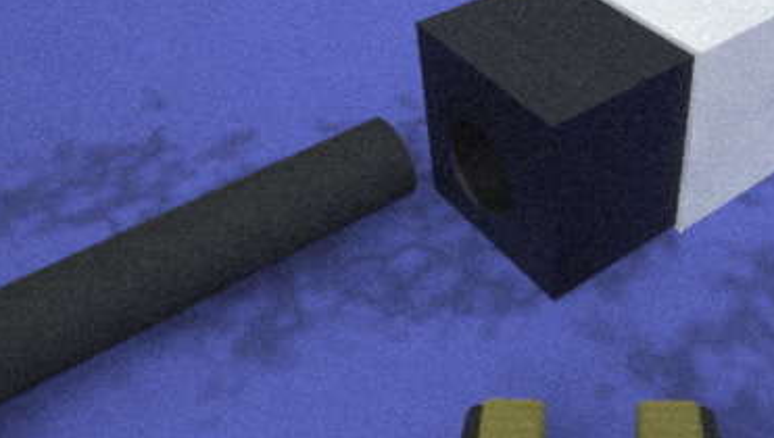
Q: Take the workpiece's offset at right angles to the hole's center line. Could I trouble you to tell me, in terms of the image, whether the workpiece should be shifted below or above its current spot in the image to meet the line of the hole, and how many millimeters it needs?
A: Below, 9 mm
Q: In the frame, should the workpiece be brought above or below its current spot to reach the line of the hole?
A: Below
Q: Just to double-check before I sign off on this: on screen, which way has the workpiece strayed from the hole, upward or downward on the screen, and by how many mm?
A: Upward, 9 mm
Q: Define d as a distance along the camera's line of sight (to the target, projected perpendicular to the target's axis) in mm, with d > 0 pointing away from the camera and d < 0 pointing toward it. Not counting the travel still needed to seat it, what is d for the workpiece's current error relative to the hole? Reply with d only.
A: 13
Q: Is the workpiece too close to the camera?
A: No.
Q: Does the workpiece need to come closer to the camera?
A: Yes.
